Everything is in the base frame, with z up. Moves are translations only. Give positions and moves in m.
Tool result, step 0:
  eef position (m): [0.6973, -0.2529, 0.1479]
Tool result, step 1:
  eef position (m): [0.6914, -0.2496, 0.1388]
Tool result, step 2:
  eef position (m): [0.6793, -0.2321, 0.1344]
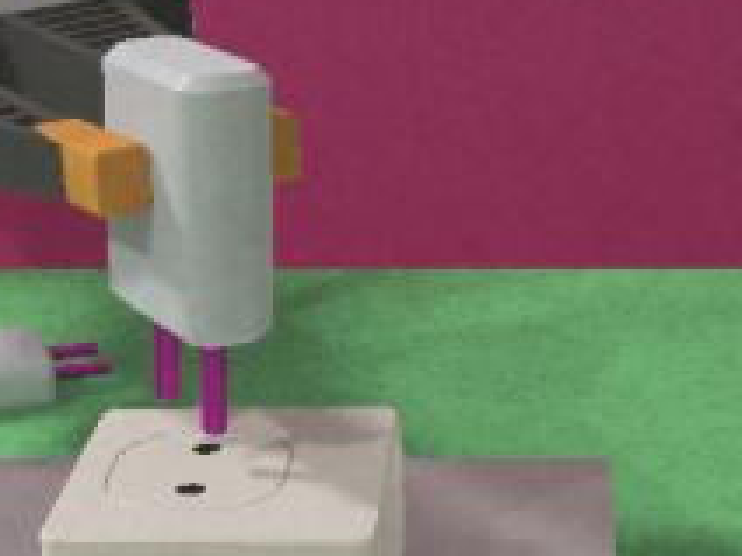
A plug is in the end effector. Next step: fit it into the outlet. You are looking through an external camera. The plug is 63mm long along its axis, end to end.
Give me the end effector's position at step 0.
[0.6973, -0.2529, 0.1479]
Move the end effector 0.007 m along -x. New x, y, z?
[0.6723, -0.2321, 0.1344]
